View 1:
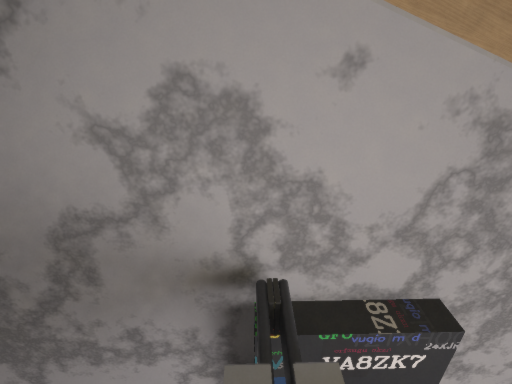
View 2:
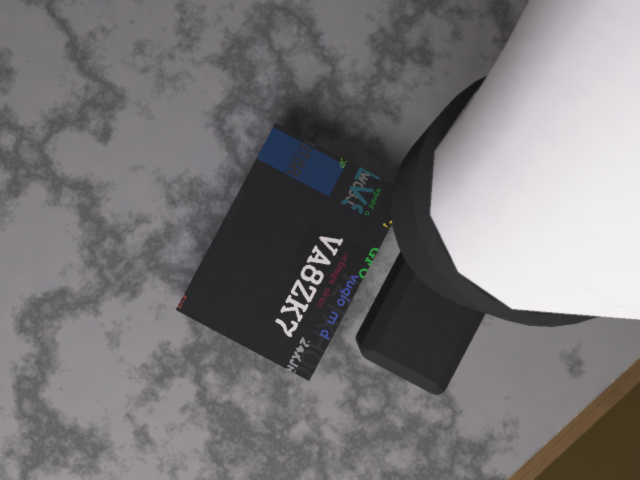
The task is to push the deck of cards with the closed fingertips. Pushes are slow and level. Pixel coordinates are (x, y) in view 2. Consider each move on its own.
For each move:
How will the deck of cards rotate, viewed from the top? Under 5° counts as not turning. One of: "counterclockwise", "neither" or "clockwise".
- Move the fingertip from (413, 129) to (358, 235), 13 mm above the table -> clockwise
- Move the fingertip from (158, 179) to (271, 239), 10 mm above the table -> neither
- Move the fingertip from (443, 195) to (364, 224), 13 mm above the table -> counterclockwise
